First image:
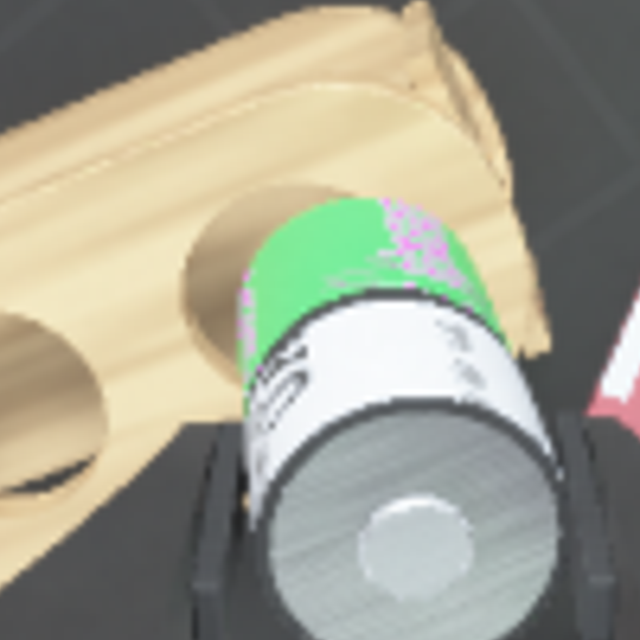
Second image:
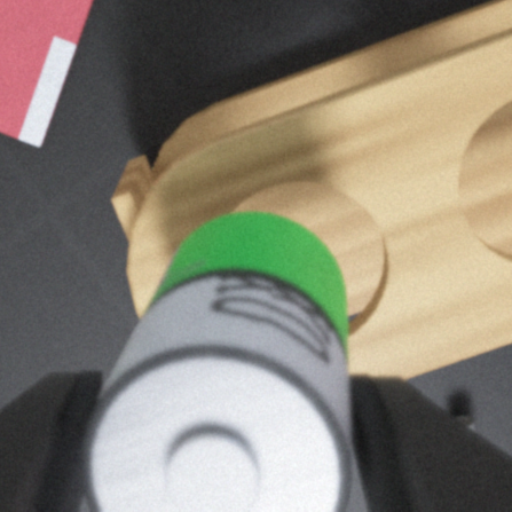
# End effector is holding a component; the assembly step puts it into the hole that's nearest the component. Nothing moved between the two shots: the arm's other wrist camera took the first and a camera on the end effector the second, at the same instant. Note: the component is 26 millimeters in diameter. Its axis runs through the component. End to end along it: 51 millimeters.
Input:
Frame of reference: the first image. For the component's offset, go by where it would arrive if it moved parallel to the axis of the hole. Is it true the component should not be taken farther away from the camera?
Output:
No
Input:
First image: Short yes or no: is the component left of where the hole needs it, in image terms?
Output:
No
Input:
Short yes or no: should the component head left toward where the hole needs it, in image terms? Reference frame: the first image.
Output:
Yes
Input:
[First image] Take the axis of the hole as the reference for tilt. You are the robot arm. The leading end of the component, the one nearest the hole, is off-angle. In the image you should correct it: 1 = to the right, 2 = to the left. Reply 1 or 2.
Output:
1
